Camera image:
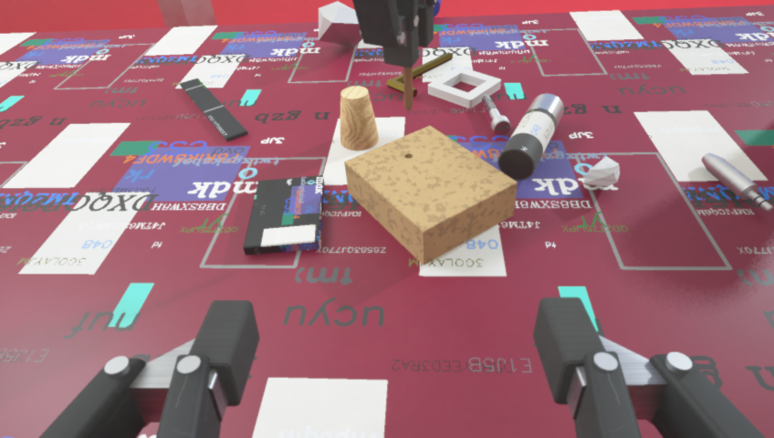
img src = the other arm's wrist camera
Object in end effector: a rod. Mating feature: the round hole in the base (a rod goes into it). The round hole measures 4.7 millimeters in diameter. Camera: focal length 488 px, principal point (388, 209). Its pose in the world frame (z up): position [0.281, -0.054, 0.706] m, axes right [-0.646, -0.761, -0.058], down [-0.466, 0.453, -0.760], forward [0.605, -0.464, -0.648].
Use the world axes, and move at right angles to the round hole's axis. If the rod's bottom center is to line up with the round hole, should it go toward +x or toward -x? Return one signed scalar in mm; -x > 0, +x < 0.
0
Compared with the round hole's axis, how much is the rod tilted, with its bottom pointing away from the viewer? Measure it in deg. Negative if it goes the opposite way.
-10.0
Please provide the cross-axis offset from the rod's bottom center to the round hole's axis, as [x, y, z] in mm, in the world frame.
[0.2, 0.8, 0.0]
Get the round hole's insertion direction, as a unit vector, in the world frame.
[0.00, 0.00, -1.00]
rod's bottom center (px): (408, 109)
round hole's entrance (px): (408, 156)
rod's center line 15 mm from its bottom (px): (408, 80)
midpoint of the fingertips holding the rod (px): (409, 50)
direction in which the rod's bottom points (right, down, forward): [0.03, 0.86, 0.51]
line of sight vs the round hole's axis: 55.8°
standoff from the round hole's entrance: 28 mm
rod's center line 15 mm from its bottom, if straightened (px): (407, 82)
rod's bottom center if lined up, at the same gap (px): (407, 110)
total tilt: 10.0°
